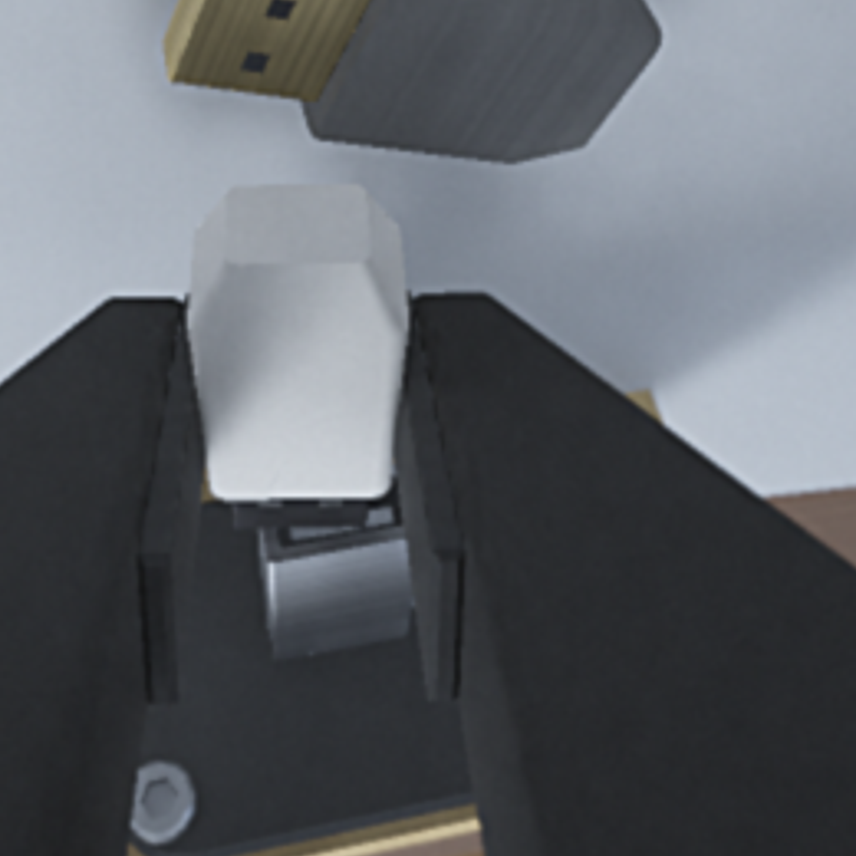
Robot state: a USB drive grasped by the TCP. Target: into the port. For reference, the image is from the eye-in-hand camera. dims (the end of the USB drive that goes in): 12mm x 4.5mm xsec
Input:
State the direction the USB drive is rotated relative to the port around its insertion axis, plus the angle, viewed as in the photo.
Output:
clockwise, 10°
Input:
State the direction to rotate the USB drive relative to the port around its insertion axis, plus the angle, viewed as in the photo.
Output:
counterclockwise, 10°
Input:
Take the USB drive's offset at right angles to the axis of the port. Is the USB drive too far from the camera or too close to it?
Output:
Too close to the camera, by 1 mm.
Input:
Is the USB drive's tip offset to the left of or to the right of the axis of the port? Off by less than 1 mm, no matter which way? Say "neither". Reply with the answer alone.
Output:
Left
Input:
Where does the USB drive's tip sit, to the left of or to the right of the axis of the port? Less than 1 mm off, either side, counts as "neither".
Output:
Left
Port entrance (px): [339, 510]
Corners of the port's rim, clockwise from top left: [270, 497], [397, 474], [410, 524], [279, 548]
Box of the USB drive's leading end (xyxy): [234, 480, 367, 530]
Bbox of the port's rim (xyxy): [270, 474, 410, 548]
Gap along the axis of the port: 3 mm
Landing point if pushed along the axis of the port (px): [300, 519]
